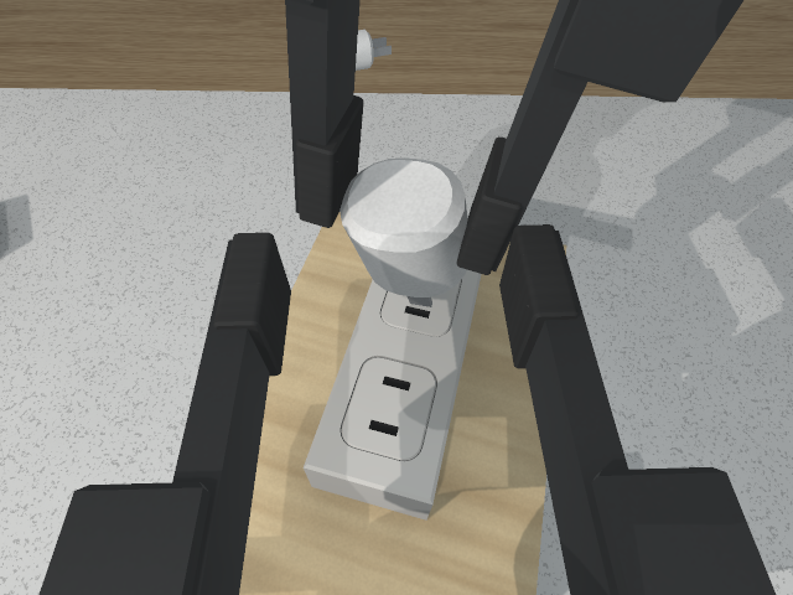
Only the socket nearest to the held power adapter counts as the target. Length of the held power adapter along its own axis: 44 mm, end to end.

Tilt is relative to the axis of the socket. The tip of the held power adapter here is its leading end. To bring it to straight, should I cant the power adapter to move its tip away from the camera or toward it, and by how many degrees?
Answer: Tip toward the camera, 13°
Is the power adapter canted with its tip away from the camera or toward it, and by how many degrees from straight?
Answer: Tip away from the camera, 13°
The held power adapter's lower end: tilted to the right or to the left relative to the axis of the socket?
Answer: Right
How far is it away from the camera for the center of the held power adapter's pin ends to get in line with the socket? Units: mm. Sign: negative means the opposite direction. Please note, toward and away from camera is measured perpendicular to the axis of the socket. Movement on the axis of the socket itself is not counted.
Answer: +0.6
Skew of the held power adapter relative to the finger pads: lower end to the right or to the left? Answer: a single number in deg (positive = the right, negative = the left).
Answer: +14
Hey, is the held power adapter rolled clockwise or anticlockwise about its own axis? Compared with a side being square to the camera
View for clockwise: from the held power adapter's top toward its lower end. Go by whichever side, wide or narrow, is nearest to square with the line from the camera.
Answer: Clockwise
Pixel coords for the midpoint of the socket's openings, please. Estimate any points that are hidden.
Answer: [422, 295]
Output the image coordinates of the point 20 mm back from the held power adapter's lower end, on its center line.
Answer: [416, 250]
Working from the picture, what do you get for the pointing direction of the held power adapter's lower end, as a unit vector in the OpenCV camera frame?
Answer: [0.19, 0.39, 0.90]
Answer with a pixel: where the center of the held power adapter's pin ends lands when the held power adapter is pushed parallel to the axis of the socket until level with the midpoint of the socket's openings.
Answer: [424, 297]
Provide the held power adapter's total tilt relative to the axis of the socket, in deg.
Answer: 17
